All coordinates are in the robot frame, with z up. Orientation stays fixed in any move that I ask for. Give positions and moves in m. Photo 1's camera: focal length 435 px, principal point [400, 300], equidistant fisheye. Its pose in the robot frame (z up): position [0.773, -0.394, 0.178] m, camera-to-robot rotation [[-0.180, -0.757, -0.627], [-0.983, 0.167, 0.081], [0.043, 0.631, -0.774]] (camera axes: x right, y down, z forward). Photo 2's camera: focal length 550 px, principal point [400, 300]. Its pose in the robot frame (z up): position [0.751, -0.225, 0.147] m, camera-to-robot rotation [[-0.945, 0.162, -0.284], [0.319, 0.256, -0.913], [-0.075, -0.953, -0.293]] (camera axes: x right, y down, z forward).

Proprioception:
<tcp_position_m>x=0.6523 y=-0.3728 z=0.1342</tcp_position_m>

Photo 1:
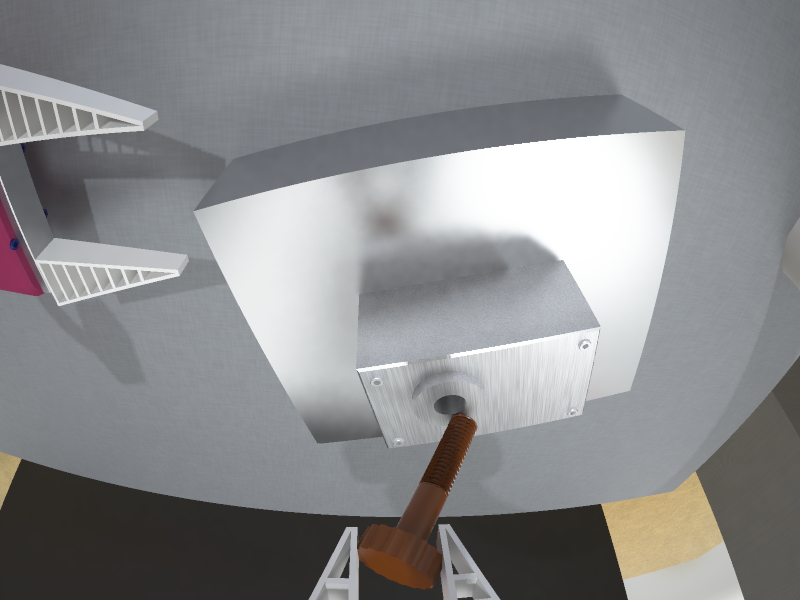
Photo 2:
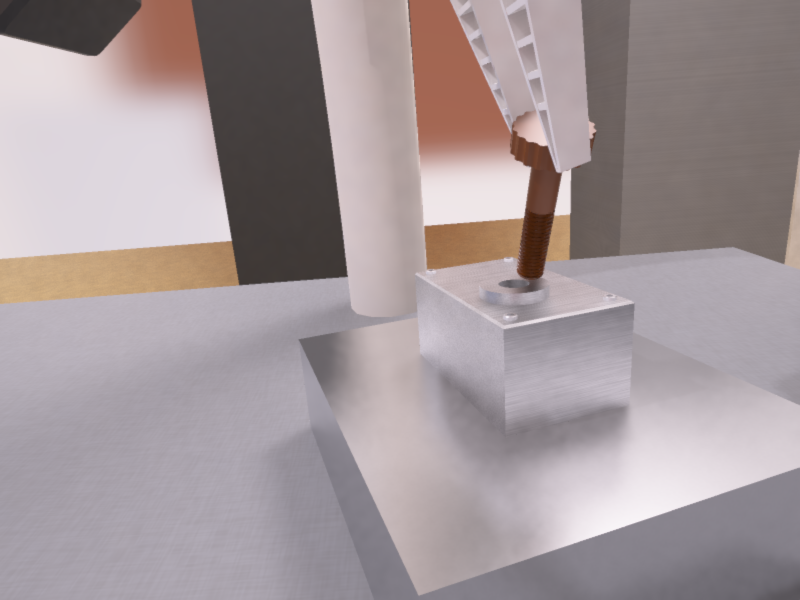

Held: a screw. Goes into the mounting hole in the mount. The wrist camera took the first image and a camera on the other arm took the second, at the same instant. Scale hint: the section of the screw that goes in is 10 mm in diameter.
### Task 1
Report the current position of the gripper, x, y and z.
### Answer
x=0.6523 y=-0.3728 z=0.1342
